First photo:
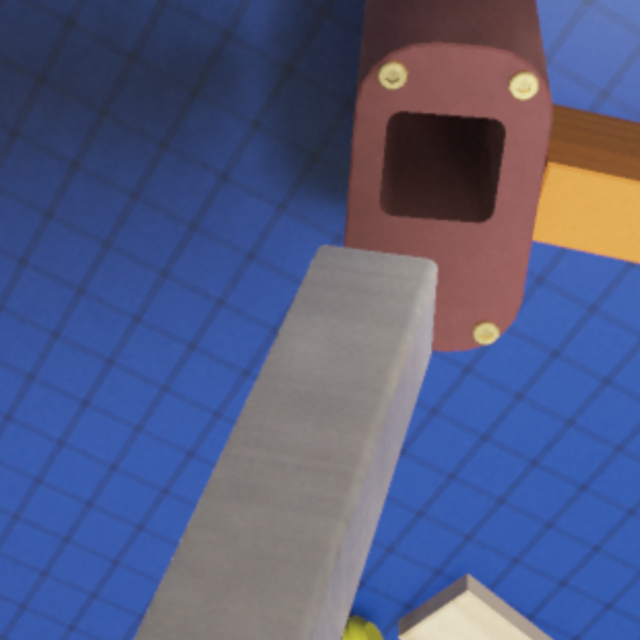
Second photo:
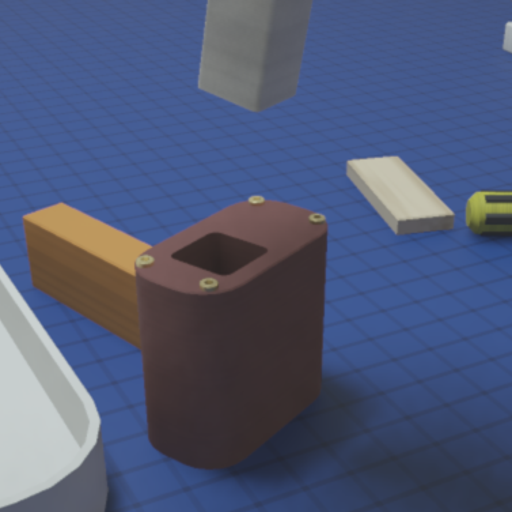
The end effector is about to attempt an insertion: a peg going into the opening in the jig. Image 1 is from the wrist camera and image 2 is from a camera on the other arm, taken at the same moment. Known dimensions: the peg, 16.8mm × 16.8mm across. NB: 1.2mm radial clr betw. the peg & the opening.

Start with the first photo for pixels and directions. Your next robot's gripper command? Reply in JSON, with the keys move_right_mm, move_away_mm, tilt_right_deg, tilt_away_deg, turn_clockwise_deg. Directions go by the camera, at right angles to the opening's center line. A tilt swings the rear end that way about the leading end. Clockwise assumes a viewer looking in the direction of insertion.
{"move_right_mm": 9.6, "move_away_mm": 1.2, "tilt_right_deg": 10, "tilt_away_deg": 0, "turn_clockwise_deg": 3}
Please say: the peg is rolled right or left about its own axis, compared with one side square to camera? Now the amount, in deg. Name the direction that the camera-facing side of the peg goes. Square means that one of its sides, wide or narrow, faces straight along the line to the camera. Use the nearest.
left, 16°
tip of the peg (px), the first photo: [374, 303]
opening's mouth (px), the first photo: [441, 168]
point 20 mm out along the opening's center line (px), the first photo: [442, 228]
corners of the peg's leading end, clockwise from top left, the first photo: [316, 243], [437, 260], [430, 361], [315, 344]
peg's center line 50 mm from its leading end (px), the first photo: [283, 537]
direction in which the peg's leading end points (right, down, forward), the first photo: [0.25, -0.57, 0.78]
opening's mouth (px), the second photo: [219, 253]
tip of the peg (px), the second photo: [247, 90]
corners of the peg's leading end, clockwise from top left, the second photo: [195, 86], [238, 69], [298, 94], [256, 113]
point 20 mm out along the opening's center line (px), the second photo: [217, 178]
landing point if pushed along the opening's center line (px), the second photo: [248, 263]
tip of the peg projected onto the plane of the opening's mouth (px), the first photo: [382, 161]
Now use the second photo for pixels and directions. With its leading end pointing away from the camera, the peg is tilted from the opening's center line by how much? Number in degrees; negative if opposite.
5
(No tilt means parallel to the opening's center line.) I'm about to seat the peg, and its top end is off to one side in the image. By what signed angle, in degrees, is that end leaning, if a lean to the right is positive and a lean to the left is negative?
8°
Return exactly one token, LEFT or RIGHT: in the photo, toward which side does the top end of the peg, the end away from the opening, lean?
RIGHT
